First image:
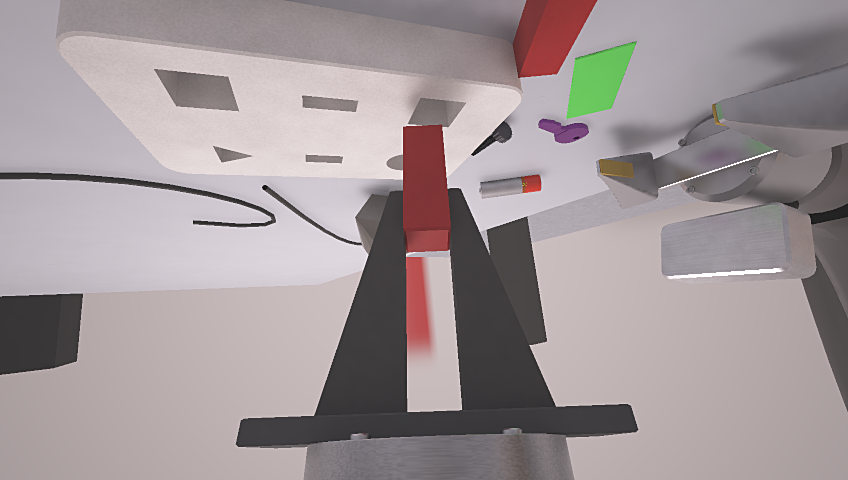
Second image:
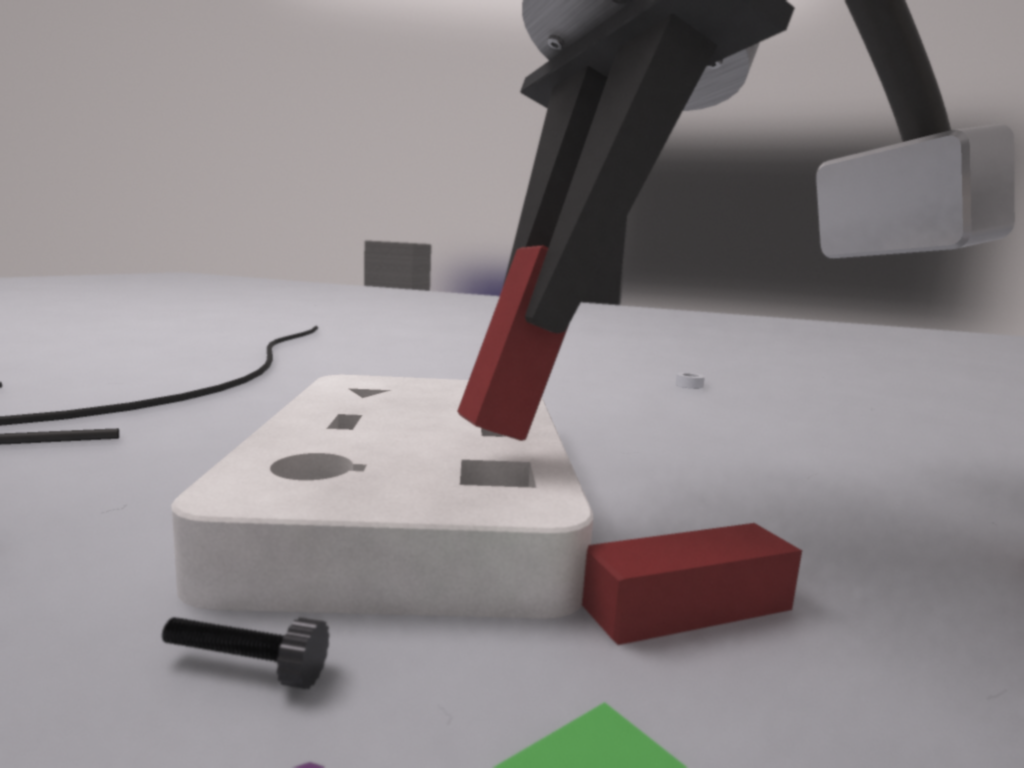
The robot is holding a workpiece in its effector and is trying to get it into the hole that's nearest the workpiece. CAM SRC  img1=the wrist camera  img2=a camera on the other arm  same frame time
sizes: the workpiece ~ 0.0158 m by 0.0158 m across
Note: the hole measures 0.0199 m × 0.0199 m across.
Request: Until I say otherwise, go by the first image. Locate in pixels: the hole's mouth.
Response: (435, 113)
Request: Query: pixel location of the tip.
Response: (423, 138)
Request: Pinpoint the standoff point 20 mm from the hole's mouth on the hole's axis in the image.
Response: (440, 157)
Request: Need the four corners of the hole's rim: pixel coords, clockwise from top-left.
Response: (420, 97), (466, 102), (448, 127), (407, 124)
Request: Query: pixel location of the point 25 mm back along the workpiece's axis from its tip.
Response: (425, 184)
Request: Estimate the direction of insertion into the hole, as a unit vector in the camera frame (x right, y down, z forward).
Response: [-0.10, -0.98, 0.20]
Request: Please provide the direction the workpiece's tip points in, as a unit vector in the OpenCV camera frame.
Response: [-0.03, -0.85, 0.52]
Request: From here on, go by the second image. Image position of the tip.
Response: (489, 428)
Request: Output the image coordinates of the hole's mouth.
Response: (496, 472)
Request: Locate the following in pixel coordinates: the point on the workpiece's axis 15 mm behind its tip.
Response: (508, 377)
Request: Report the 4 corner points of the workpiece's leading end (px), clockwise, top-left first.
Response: (459, 415), (502, 429), (521, 441), (475, 426)
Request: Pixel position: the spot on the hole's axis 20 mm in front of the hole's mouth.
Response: (500, 402)
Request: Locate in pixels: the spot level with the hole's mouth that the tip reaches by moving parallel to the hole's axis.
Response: (487, 465)
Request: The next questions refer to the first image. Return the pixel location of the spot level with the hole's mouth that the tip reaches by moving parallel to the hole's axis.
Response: (420, 115)
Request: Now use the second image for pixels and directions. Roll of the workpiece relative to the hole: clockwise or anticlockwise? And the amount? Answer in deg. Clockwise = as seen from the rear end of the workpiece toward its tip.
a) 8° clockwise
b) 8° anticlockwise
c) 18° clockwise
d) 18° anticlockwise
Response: d
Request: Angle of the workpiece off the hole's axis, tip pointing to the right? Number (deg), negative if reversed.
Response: -17
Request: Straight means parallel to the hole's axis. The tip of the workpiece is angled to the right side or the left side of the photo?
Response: It is angled to the left side.
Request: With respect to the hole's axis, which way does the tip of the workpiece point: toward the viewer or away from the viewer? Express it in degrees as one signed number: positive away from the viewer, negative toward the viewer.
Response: -11
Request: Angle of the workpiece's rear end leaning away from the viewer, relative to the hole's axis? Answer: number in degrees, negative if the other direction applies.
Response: +11
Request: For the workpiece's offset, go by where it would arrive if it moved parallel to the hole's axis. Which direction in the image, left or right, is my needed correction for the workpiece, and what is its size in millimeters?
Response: Right, 3 mm
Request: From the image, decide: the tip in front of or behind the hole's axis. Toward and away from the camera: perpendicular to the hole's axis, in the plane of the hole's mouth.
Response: Behind
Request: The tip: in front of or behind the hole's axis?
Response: Behind
